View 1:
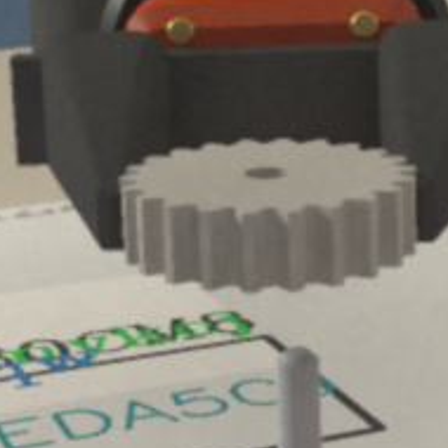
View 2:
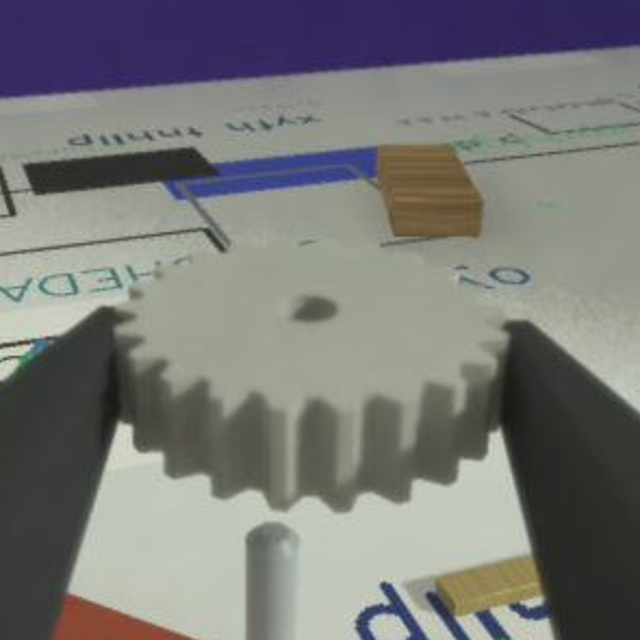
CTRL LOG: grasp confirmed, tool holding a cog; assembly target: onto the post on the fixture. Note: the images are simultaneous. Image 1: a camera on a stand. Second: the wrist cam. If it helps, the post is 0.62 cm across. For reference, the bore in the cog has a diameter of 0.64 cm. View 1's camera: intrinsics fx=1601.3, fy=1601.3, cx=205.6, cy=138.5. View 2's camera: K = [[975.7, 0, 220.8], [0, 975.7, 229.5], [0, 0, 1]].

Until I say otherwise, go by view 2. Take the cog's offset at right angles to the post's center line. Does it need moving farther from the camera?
No.
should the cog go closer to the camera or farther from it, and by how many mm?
closer to the camera, 2.5 mm
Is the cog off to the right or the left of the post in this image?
The right
